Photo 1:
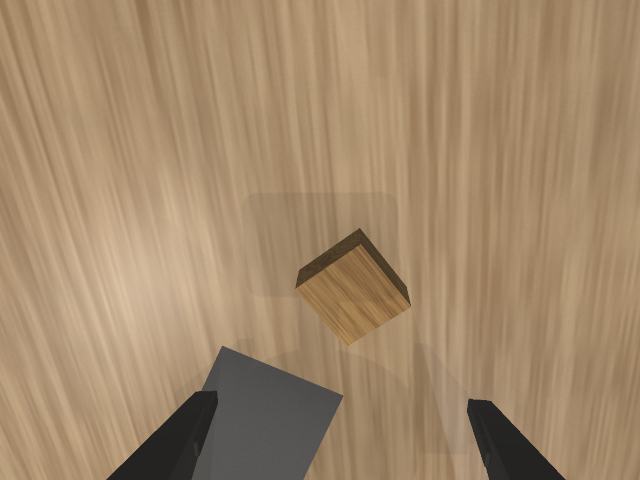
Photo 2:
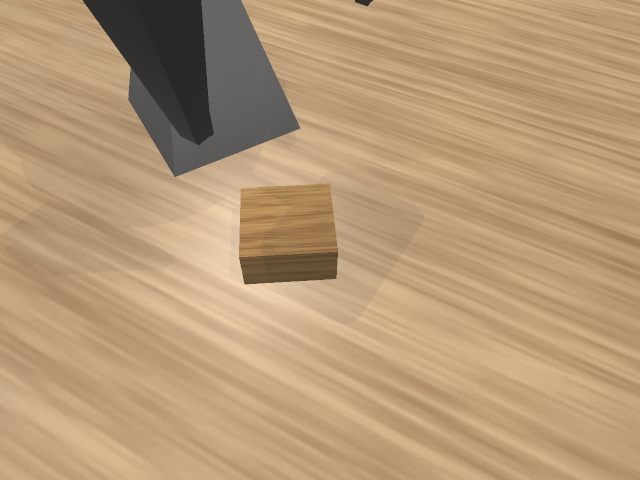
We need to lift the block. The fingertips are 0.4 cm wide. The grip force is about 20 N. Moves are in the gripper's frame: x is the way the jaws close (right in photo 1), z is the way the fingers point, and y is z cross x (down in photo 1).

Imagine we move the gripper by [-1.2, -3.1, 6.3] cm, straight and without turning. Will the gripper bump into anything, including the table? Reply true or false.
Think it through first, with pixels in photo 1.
Path of the gripper's tip: [341, 400] to [310, 210]
Height above the table: 7.5 cm to 1.3 cm
Nothing is in the way.
Answer: false
